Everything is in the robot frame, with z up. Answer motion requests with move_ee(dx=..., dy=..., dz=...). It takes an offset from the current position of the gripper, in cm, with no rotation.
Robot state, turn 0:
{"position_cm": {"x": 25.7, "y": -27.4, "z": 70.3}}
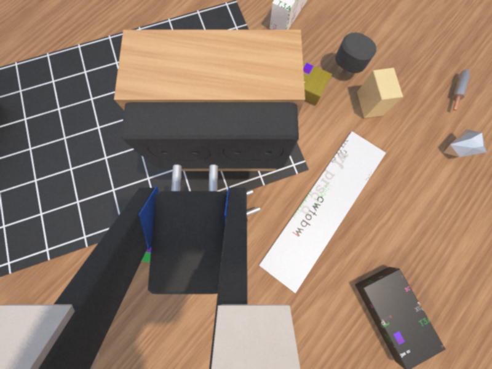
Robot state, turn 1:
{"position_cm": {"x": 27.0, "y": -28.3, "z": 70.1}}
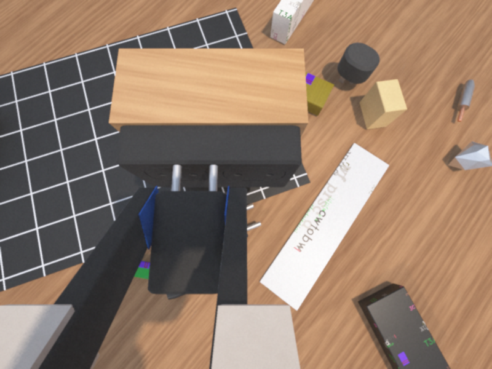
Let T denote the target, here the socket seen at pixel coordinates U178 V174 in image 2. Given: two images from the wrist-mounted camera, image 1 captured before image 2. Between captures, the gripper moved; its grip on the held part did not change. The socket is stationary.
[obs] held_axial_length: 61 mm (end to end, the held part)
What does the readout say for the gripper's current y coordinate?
-28.3 cm

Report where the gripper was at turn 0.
{"x": 25.7, "y": -27.4, "z": 70.3}

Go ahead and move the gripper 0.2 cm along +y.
move_ee(dx=0.0, dy=0.2, dz=0.0)
